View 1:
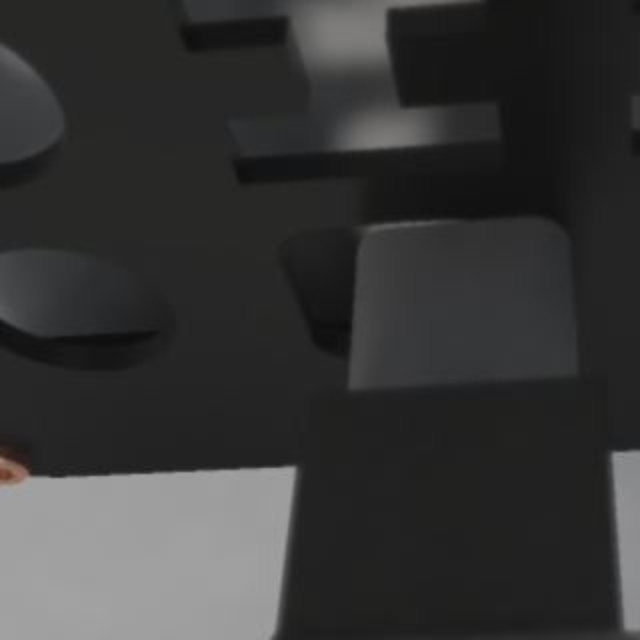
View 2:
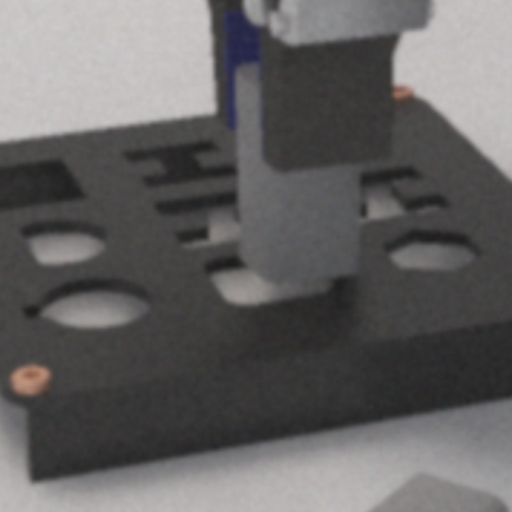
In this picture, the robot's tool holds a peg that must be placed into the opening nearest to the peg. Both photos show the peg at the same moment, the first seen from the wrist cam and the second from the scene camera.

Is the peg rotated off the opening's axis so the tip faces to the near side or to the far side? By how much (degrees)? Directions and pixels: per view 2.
near side, 5 degrees
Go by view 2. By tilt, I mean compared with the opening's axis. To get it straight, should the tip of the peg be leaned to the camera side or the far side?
Lean it 5° to the far side.
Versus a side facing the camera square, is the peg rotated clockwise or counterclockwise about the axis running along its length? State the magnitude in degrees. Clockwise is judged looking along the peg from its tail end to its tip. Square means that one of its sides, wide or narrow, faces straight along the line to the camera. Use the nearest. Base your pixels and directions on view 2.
counterclockwise, 19 degrees
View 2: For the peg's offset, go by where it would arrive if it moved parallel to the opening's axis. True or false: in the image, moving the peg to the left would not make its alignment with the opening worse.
True
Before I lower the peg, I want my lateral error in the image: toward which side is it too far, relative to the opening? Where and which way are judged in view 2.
The right.
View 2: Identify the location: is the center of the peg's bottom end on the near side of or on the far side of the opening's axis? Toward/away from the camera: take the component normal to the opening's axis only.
far side
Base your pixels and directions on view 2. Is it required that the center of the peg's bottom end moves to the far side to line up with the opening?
no
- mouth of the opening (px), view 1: (402, 295)
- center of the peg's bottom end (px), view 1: (470, 293)
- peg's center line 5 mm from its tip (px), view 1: (470, 332)
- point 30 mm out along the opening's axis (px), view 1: (391, 564)
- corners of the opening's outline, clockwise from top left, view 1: (270, 234), (500, 219), (518, 349), (319, 359)
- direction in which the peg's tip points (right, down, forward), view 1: [0.00, -0.83, 0.55]
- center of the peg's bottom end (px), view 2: (300, 262)
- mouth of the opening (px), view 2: (268, 274)
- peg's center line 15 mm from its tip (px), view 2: (298, 191)
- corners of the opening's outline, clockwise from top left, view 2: (199, 261), (302, 245), (339, 289), (232, 306)
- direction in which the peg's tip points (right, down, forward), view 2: [0.01, 0.94, 0.34]
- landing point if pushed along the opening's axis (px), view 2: (300, 267)
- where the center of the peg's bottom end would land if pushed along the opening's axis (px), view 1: (470, 284)
